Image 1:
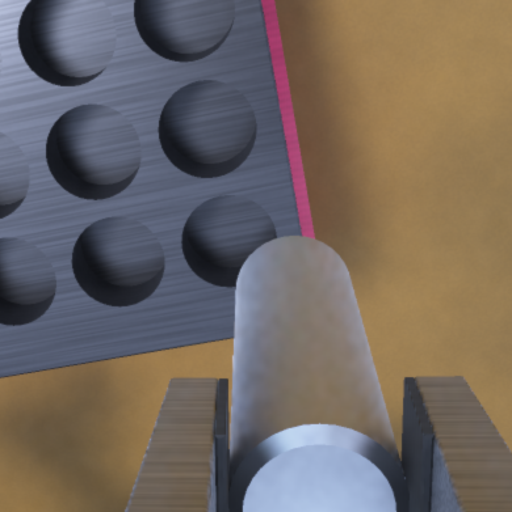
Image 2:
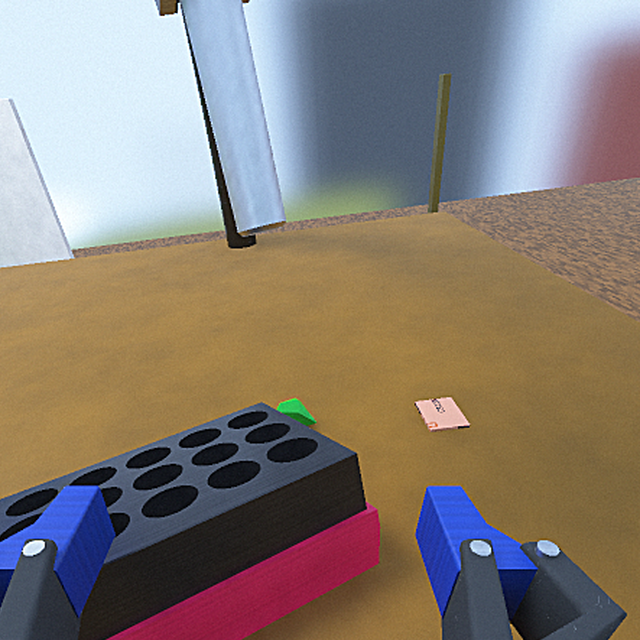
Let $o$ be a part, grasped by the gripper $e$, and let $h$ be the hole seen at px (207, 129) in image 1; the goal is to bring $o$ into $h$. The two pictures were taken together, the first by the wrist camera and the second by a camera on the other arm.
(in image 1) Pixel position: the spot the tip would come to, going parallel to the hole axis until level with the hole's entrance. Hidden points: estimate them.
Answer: [280, 181]
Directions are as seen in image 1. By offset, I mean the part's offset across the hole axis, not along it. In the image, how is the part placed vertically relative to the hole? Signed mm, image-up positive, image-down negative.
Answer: -12 mm
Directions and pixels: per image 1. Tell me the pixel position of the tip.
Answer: [293, 288]
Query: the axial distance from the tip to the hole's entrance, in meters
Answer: 0.083 m
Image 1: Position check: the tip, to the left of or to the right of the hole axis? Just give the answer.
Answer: right
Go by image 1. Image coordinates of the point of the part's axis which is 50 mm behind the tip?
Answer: [306, 407]
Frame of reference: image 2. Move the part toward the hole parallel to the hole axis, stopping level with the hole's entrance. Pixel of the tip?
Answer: [308, 430]
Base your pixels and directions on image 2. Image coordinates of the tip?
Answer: [263, 231]
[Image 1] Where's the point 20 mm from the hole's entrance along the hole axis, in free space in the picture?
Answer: [204, 145]
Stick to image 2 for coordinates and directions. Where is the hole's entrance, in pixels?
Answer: [267, 433]
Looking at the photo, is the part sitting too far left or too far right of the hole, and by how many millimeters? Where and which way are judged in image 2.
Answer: Too far right, 18 mm
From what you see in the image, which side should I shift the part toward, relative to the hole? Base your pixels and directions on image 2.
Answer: The left
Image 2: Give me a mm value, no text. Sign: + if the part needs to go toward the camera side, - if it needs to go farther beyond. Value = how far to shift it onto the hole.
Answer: -9
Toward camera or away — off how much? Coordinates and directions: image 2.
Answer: 9 mm toward the camera.
